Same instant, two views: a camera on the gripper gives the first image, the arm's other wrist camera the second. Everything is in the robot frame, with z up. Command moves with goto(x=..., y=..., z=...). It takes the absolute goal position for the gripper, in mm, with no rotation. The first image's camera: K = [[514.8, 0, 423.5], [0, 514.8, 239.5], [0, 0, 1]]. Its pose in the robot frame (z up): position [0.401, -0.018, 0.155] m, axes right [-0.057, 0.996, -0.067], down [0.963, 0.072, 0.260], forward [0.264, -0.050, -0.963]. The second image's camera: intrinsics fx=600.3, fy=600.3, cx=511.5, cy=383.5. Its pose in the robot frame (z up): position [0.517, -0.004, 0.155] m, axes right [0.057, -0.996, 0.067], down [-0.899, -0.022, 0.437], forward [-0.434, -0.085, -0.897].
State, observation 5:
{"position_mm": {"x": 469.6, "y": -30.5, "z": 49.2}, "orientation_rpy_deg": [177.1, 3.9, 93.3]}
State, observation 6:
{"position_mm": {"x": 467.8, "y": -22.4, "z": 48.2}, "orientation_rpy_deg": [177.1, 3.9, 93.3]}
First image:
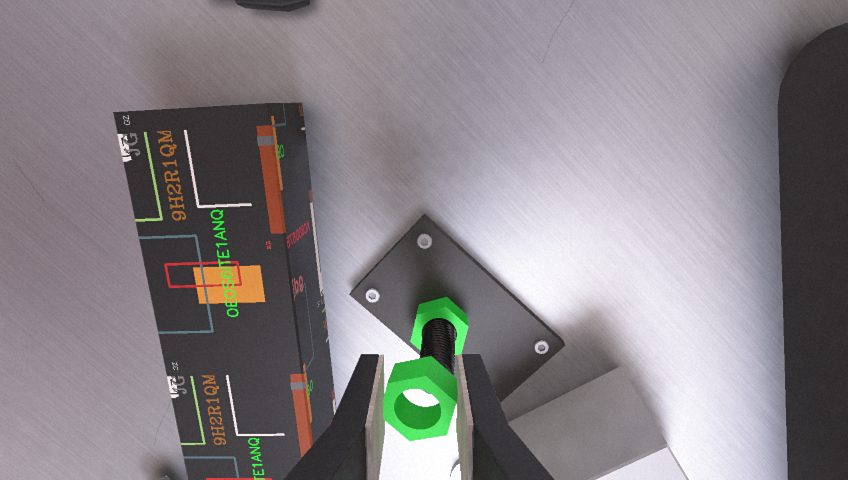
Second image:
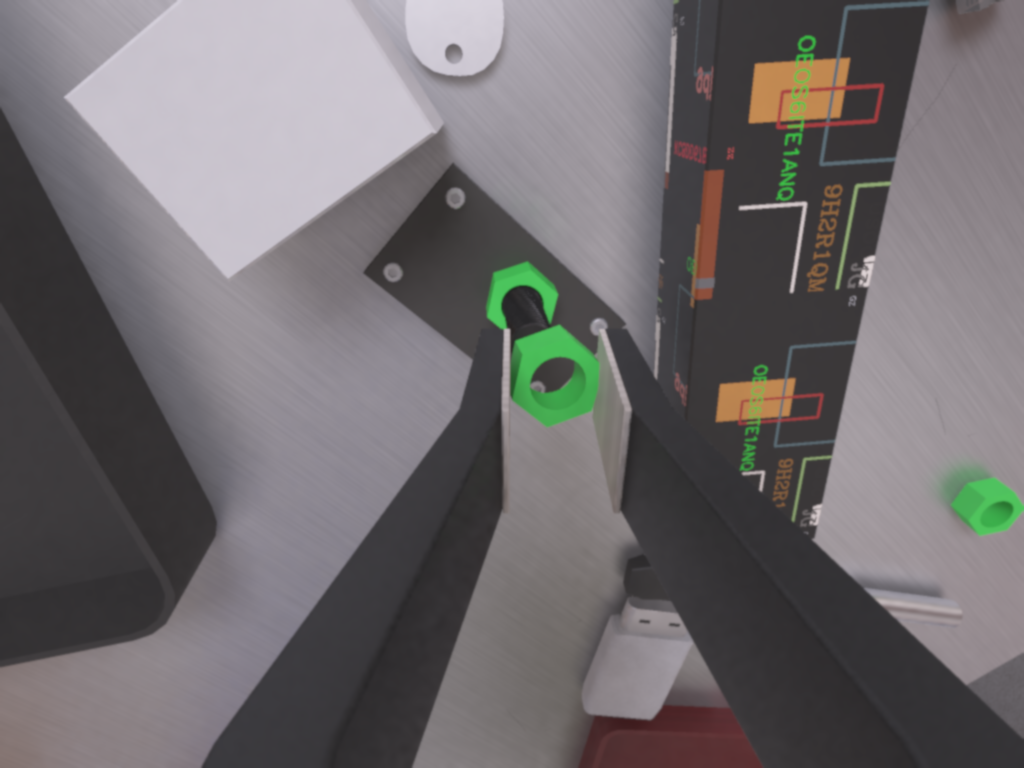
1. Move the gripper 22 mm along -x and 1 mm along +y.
goto(x=445.8, y=-21.4, z=48.2)
